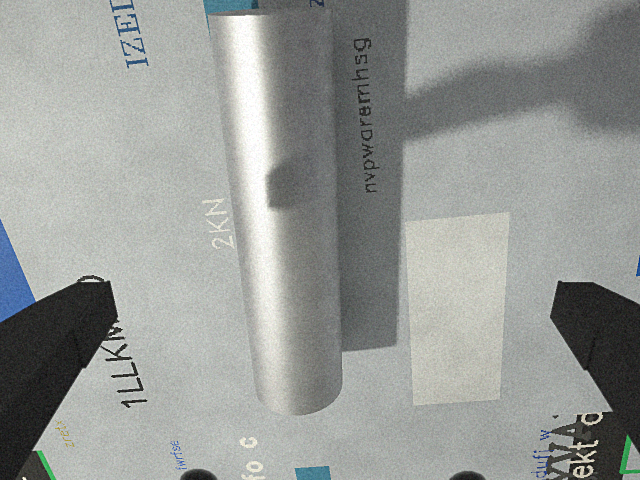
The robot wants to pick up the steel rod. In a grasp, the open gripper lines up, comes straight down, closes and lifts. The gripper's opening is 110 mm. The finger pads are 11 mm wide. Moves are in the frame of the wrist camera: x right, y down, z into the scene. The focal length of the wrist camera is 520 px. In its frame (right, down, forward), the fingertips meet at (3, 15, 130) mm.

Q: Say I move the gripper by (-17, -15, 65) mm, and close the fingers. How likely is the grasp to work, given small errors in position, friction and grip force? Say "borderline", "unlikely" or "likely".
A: borderline
